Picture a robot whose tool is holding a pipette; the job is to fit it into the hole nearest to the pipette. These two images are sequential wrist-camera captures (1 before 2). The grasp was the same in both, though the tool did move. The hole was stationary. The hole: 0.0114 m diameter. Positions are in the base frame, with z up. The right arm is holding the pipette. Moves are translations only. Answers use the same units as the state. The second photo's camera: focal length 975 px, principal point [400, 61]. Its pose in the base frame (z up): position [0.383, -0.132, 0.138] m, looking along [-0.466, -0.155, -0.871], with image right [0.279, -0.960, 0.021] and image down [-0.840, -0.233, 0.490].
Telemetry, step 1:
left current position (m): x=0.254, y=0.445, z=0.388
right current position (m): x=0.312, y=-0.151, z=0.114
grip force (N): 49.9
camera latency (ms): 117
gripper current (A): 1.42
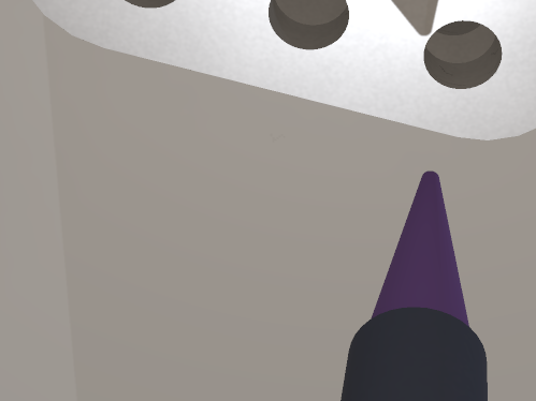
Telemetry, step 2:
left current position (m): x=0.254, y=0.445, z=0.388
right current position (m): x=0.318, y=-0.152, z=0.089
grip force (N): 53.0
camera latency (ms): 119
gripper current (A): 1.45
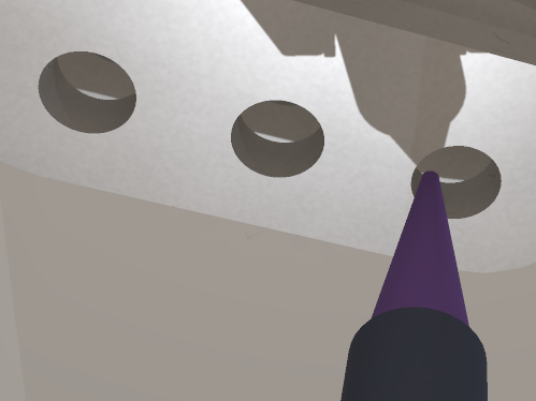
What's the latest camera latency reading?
119 ms
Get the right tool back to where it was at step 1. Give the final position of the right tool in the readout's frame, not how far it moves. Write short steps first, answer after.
Now at x=0.318, y=-0.152, z=0.089
Move by x=-0.006, y=0.001, z=0.025
x: 0.318 - 0.006 = 0.312
y: -0.152 + 0.001 = -0.151
z: 0.089 + 0.025 = 0.114
Answer: x=0.312, y=-0.151, z=0.114
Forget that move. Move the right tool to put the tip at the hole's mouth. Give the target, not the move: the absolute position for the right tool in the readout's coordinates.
x=0.317, y=-0.156, z=0.088
